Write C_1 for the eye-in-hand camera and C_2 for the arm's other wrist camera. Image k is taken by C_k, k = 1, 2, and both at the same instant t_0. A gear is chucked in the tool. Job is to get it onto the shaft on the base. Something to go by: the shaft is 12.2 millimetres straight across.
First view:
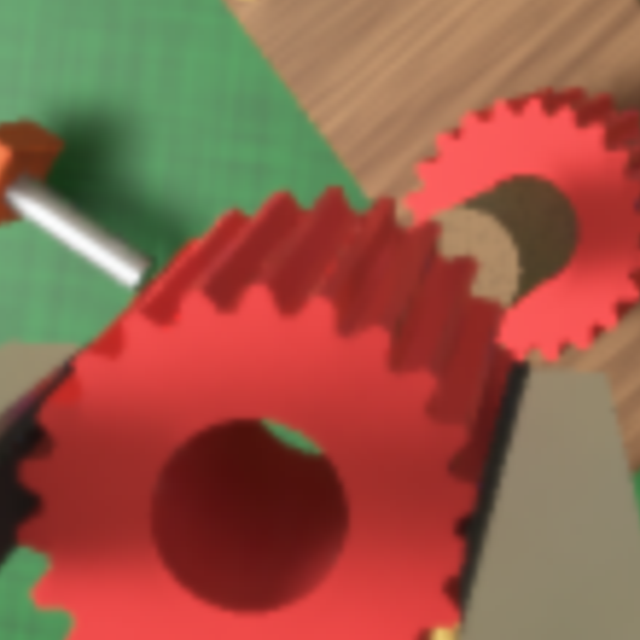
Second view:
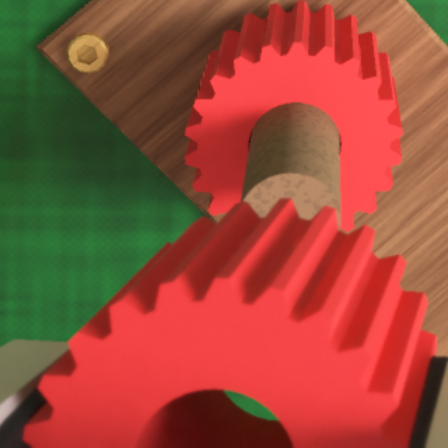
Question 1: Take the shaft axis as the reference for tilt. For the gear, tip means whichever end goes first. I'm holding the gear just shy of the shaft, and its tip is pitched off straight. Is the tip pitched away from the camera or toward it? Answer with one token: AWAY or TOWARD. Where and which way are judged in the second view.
AWAY
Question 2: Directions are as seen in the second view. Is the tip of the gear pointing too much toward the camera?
No
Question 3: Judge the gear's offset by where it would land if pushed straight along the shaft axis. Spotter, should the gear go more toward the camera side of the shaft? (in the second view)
No
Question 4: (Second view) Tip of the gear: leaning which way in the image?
Right
